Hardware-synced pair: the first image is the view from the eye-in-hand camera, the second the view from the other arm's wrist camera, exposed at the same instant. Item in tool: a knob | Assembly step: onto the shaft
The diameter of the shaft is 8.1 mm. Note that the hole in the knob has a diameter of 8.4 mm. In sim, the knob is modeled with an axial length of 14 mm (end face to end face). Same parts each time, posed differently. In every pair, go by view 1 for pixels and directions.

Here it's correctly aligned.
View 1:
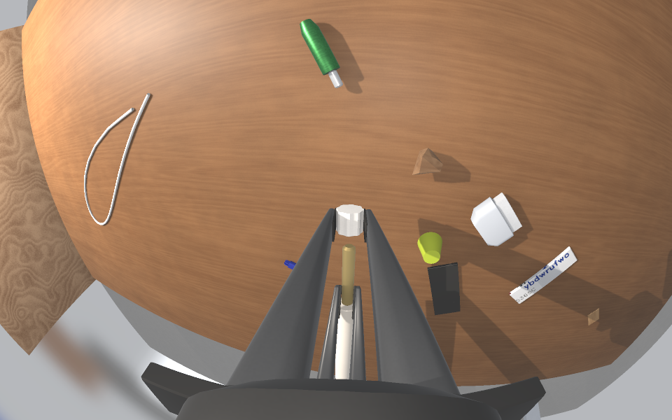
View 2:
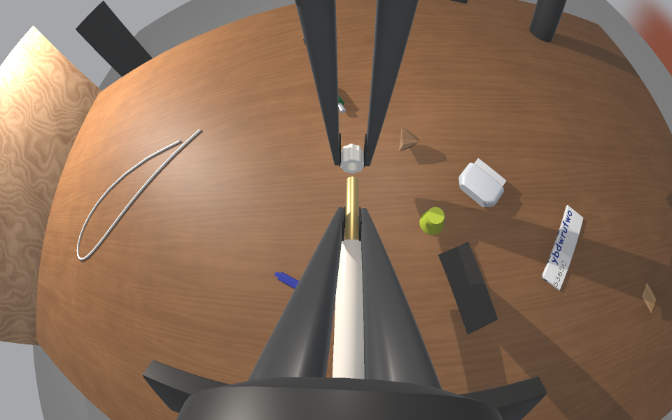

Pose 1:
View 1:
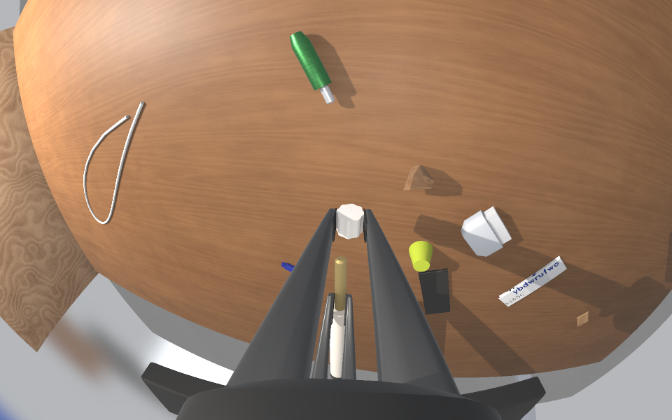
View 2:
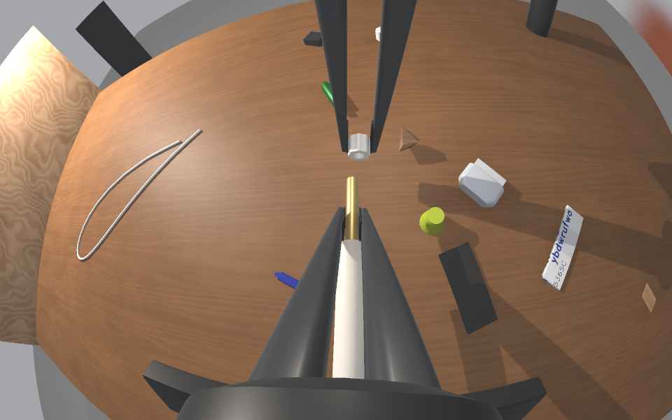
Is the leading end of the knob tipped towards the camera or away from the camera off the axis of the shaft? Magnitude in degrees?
14° away
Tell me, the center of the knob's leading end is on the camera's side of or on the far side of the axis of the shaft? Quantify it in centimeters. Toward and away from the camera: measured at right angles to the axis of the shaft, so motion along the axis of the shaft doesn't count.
0.07 cm to the far side
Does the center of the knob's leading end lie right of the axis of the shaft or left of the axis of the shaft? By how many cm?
0.49 cm right
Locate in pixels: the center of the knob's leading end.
[349, 230]
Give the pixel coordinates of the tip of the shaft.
[340, 258]
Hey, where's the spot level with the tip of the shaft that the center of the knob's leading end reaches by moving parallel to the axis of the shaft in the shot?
[348, 258]

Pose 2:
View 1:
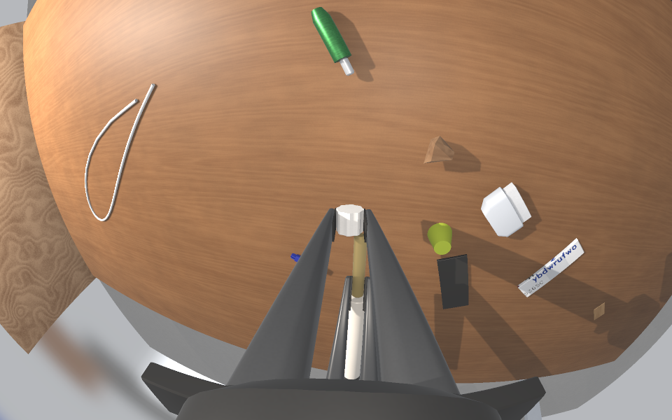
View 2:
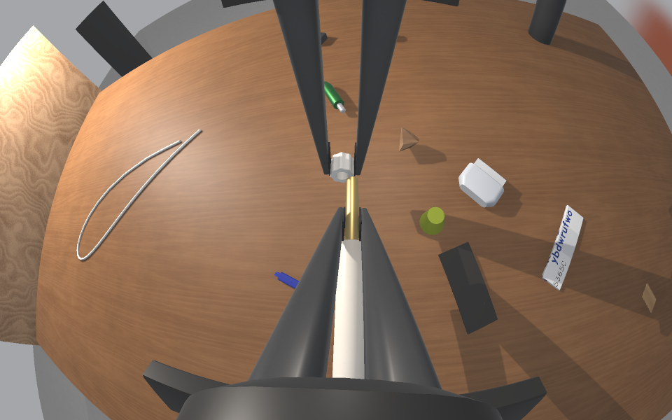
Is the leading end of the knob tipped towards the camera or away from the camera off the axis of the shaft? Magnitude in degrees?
1° towards
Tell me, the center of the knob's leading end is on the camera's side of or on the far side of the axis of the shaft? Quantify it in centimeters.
0.02 cm to the far side
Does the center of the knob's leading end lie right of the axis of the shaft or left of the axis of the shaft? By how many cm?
0.68 cm left
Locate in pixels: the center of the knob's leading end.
[349, 231]
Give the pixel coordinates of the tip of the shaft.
[360, 234]
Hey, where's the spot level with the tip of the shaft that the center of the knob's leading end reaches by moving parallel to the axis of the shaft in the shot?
[349, 234]

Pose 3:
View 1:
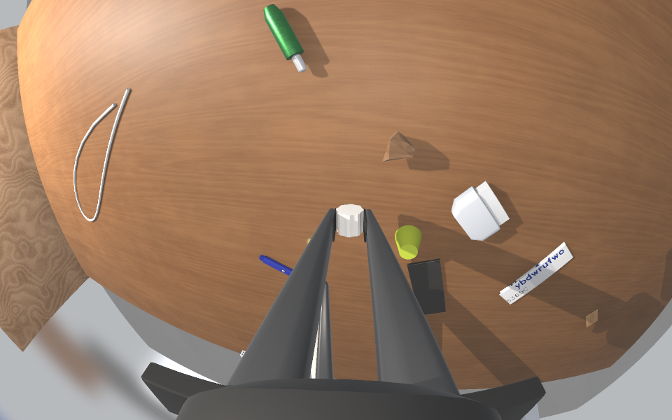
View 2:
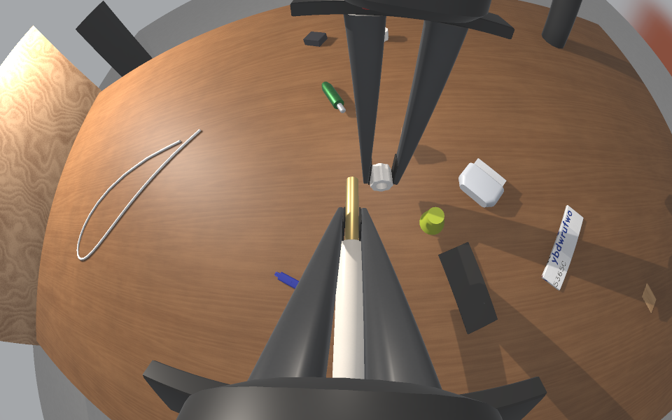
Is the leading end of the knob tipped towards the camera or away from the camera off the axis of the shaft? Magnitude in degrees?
4° away
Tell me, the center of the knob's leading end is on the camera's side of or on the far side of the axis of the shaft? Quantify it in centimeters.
0.76 cm to the far side
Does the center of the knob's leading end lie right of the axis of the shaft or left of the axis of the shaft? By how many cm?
2.14 cm right
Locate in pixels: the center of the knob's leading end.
[350, 230]
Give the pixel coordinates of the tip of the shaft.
[313, 237]
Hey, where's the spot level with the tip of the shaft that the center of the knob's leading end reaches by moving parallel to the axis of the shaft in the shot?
[350, 232]

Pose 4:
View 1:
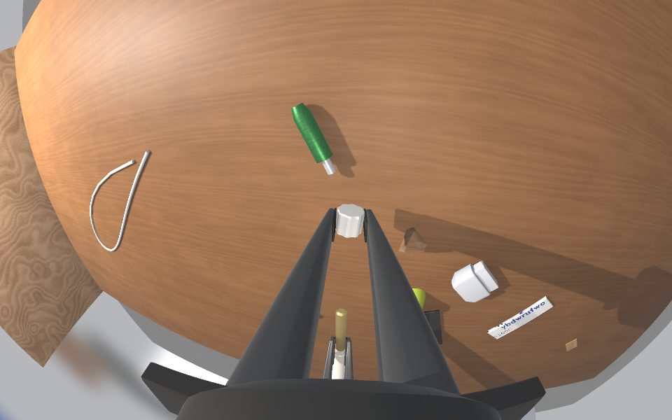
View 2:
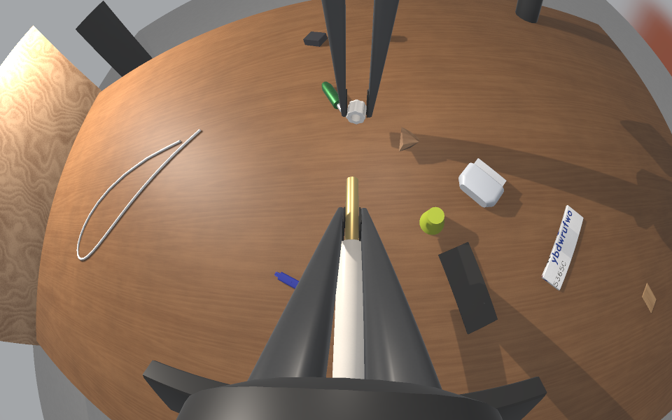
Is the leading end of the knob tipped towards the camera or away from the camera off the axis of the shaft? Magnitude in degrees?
6° away
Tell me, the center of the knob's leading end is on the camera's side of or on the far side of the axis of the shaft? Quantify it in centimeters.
0.22 cm to the far side
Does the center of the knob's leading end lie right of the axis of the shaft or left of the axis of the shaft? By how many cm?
0.31 cm right
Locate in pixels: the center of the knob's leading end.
[348, 230]
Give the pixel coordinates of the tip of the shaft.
[341, 310]
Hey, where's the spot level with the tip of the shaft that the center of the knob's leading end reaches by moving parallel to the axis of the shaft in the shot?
[345, 308]

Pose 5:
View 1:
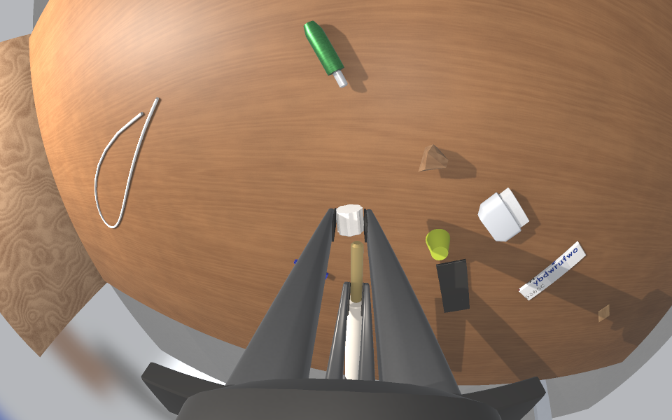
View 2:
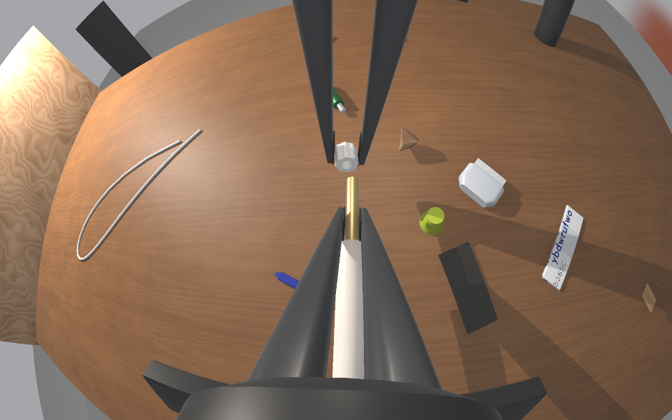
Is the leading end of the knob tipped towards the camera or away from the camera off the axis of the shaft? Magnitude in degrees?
1° towards
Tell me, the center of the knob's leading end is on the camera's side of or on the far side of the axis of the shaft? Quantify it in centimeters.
0.28 cm to the camera's side
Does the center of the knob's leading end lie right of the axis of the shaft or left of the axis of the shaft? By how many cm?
0.37 cm left
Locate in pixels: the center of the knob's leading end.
[351, 231]
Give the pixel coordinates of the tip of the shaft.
[357, 242]
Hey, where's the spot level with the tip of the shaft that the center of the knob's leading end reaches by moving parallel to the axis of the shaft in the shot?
[351, 244]
